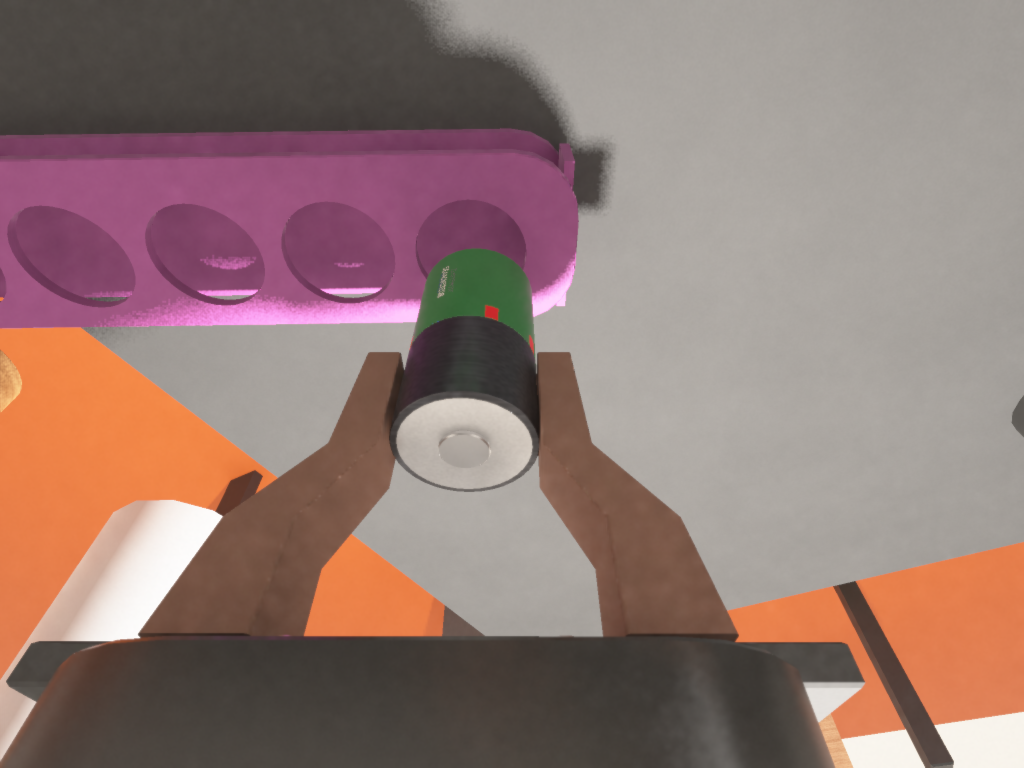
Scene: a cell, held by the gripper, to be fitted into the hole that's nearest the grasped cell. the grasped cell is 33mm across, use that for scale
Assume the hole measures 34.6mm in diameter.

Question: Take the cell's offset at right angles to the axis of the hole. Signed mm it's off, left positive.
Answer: -3.3 mm
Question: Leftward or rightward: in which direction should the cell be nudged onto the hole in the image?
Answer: Leftward
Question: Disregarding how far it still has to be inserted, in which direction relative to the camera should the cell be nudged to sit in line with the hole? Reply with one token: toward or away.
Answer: toward
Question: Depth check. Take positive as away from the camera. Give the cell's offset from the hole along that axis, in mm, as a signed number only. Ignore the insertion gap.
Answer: +8.2
